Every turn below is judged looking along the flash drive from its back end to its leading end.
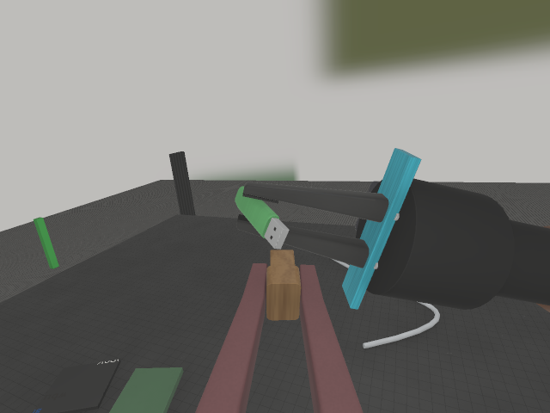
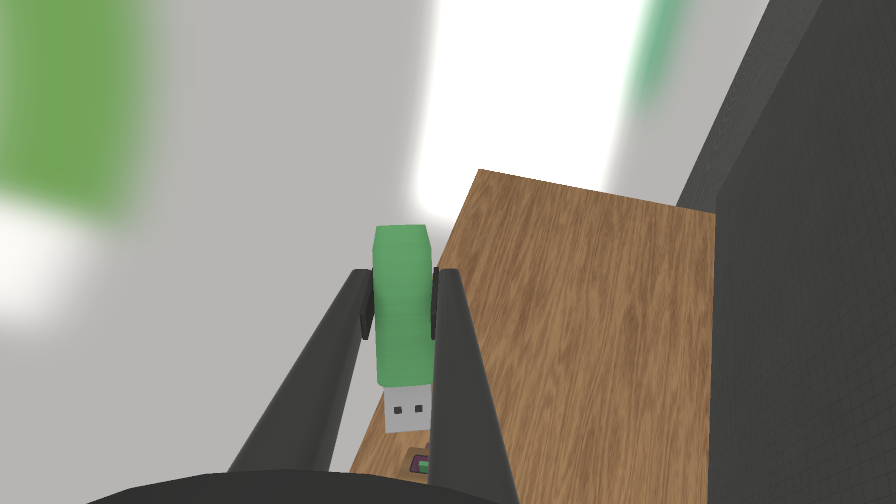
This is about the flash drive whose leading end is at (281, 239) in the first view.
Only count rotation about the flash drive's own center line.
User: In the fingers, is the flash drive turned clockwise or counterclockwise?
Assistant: Counterclockwise
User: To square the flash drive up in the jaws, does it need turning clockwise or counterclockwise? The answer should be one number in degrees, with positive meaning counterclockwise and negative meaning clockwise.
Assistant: -9
